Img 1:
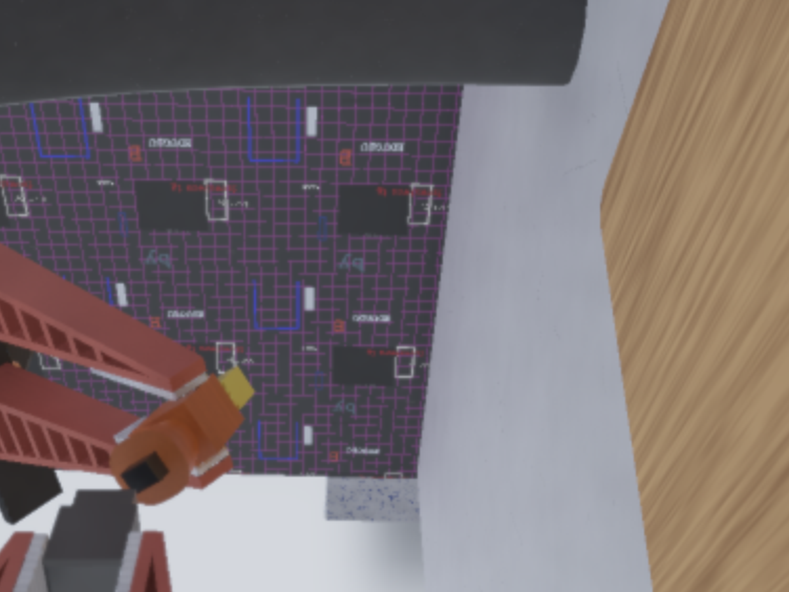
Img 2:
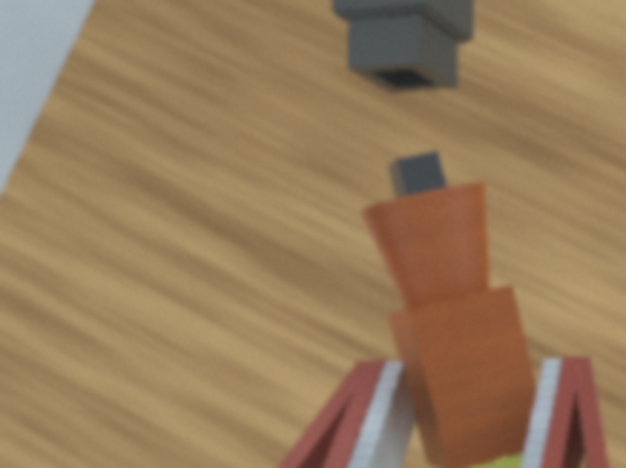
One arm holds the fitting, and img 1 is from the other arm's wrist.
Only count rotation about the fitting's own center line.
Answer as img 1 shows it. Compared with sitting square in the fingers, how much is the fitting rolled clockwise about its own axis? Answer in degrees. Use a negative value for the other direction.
-25.2
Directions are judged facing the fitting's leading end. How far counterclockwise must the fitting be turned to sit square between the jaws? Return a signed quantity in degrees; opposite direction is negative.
-25.2
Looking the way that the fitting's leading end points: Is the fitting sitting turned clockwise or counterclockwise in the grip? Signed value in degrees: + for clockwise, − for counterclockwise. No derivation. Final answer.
25.2
